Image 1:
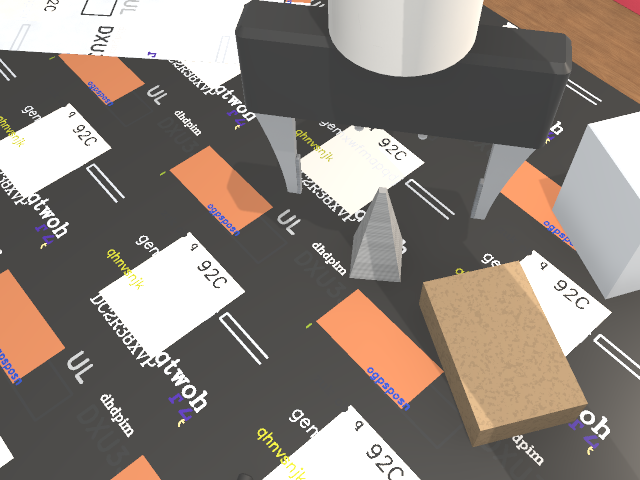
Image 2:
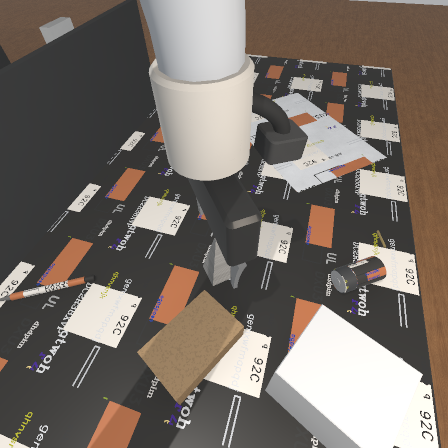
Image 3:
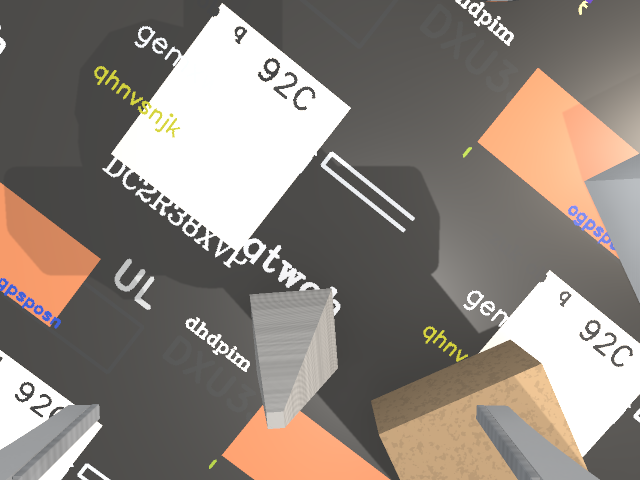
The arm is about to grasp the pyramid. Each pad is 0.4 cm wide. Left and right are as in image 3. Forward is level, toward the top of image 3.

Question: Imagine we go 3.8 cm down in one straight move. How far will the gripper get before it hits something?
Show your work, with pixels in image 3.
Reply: Path of the gripper's tip: [287, 411] to [295, 362]
Height above the table: 6.8 cm to 3.1 cm
Nothing is in the way.
Answer: All the way
